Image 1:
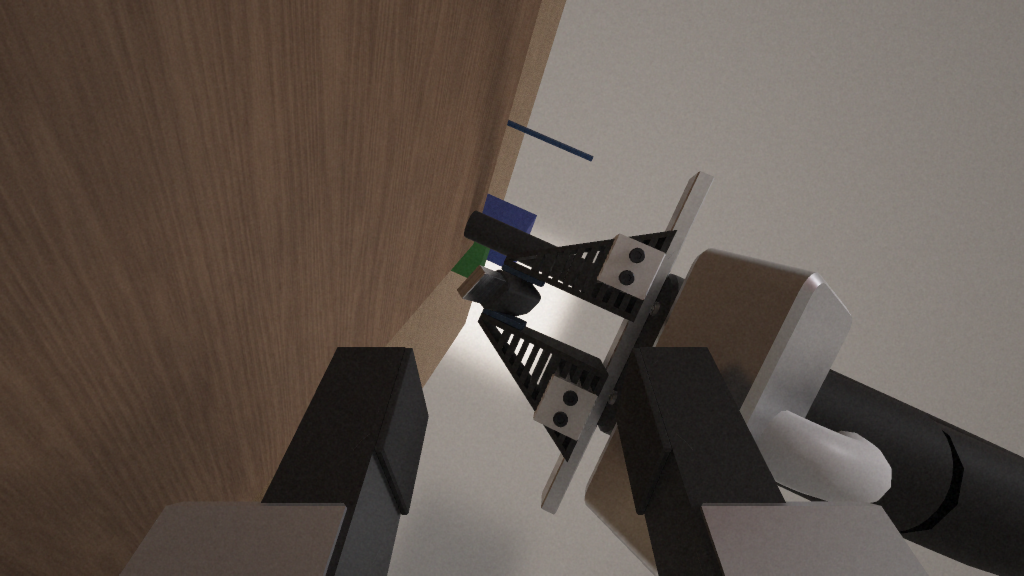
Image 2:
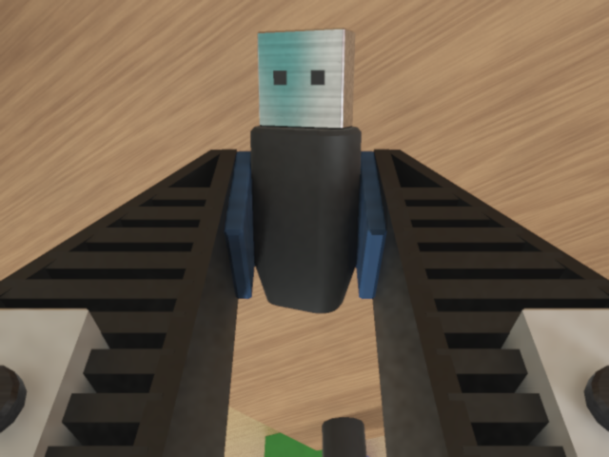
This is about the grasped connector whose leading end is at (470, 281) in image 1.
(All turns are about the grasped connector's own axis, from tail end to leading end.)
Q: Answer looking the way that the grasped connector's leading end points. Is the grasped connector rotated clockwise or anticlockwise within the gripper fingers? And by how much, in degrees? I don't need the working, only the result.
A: anticlockwise, 24°
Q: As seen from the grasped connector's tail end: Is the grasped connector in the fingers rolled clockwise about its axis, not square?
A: no
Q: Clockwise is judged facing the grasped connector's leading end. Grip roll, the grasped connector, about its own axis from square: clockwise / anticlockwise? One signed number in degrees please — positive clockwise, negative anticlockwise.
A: +24
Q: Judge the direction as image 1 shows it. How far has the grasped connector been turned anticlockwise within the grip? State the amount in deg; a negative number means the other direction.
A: -24
